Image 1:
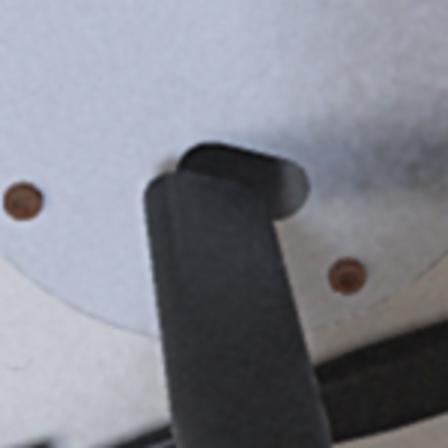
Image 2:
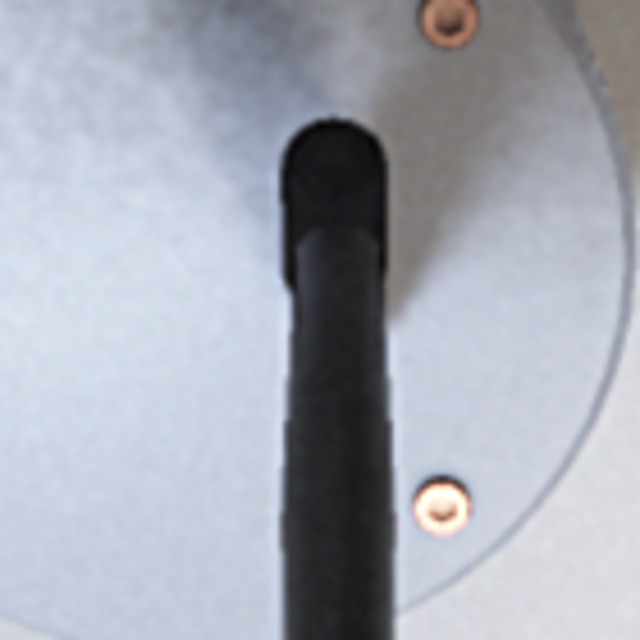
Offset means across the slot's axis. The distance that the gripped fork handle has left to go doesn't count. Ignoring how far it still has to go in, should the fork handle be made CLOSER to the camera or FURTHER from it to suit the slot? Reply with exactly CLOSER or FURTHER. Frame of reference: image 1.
FURTHER

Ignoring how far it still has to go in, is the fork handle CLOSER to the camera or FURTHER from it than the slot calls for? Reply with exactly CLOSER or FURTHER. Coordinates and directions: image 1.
CLOSER

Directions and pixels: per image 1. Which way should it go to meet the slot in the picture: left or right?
Right

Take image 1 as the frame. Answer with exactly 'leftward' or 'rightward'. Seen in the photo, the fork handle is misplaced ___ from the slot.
leftward
